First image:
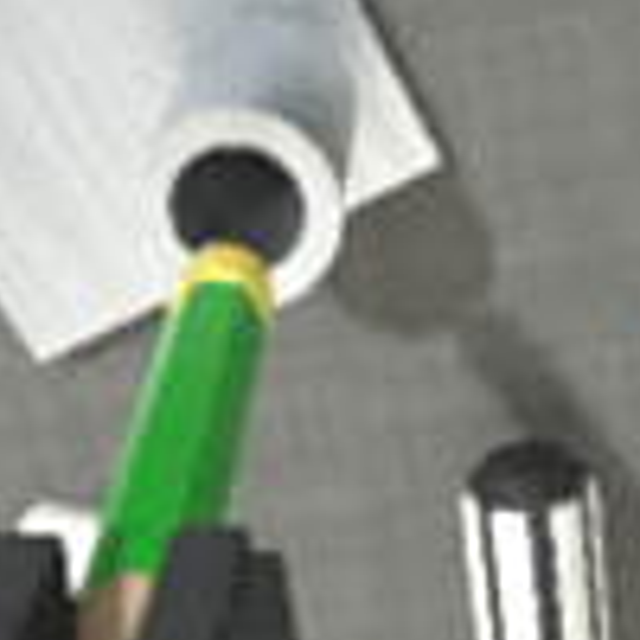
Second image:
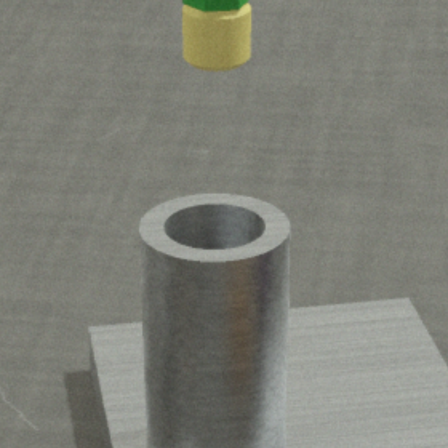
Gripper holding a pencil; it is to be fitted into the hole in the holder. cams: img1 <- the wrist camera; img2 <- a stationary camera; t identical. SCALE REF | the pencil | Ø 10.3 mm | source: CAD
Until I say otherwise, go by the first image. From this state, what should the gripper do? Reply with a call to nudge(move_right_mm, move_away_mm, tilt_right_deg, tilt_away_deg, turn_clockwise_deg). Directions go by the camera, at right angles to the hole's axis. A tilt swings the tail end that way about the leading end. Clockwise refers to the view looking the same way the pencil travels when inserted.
nudge(-1.2, 1.4, 0, 0, 0)
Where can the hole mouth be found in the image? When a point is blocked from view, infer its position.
[237, 211]
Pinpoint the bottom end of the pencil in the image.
[226, 288]
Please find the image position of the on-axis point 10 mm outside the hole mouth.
[229, 239]
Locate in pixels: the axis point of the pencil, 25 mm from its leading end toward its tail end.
[201, 379]
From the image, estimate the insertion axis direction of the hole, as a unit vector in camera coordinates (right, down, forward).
[-0.03, -0.51, 0.86]
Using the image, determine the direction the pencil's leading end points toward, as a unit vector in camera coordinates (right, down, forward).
[-0.03, -0.51, 0.86]
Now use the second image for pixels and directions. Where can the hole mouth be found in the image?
[214, 226]
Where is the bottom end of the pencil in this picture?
[216, 61]
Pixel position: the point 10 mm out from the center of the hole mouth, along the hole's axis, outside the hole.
[214, 170]
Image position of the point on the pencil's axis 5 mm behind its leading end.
[216, 30]
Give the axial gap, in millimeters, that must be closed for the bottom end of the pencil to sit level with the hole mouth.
28.9 mm
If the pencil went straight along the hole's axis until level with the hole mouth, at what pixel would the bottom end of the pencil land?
[217, 231]
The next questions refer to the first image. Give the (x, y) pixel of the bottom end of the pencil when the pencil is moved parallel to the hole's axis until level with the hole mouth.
[250, 203]
